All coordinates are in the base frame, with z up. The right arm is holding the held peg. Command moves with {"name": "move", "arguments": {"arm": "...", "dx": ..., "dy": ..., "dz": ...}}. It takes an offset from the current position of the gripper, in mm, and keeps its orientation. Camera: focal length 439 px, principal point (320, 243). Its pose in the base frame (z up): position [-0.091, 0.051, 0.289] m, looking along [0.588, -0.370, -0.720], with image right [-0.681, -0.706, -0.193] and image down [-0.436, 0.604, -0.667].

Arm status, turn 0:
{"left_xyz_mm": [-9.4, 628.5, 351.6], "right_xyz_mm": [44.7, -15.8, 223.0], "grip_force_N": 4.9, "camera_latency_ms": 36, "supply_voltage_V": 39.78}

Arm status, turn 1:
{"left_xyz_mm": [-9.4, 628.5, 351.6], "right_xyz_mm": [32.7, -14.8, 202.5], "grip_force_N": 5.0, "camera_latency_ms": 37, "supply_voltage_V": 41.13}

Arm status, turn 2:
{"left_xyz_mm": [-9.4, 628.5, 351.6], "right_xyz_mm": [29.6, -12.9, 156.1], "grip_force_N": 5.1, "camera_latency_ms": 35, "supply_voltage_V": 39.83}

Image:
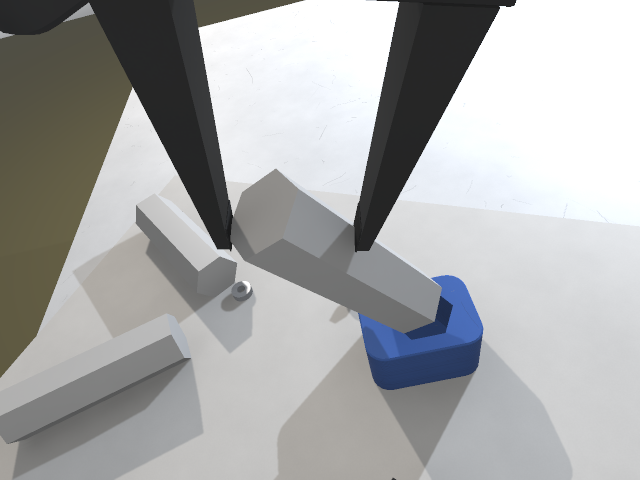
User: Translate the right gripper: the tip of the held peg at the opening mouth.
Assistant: {"name": "move", "arguments": {"arm": "right", "dx": -2.9, "dy": -4.1, "dz": -14.6}}
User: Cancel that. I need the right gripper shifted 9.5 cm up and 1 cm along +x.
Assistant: {"name": "move", "arguments": {"arm": "right", "dx": 10.0, "dy": 0.0, "dz": 95.0}}
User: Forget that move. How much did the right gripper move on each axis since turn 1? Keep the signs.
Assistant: [-3.1, 1.9, -46.4]
